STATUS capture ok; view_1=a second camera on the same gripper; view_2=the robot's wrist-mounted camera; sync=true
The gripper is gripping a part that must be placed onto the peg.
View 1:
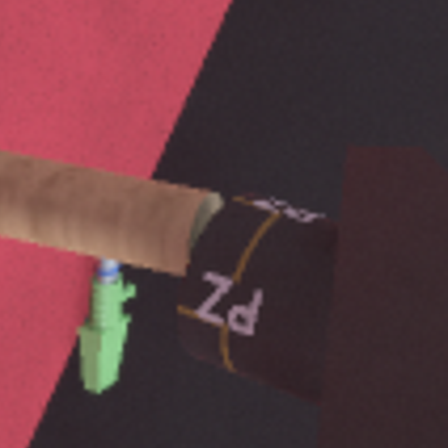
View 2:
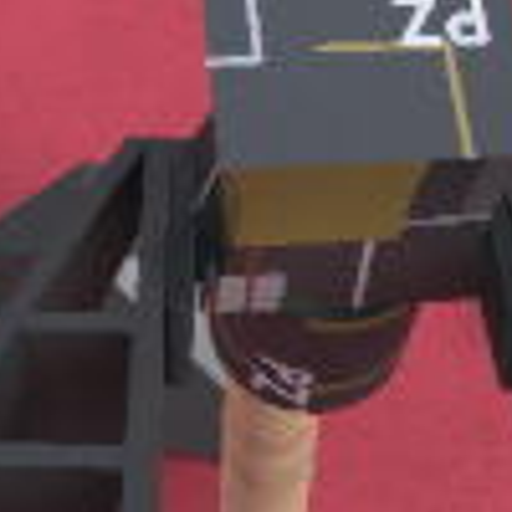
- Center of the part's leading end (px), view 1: [222, 274]
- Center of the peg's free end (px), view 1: [205, 235]
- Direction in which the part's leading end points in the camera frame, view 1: [-0.87, -0.26, 0.42]
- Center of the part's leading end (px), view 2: [306, 318]
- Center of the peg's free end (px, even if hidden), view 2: [279, 308]
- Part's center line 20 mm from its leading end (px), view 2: [335, 207]
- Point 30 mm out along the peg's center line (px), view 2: [296, 89]
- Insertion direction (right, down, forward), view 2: [-0.01, 0.70, 0.71]
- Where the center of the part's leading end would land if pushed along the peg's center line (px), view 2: [304, 338]
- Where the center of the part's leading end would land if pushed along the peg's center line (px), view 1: [193, 268]

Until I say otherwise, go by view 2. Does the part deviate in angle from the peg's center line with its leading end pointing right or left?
Left

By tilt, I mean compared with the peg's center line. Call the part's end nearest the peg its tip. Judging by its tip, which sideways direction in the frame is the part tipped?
Left

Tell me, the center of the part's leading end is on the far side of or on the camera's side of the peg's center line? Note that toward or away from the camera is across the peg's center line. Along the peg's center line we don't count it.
Camera's side

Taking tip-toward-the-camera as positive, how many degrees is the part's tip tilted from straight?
-8 degrees

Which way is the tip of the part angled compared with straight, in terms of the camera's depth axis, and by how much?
Away from the camera, 8°

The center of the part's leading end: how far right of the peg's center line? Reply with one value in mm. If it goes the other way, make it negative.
2.5
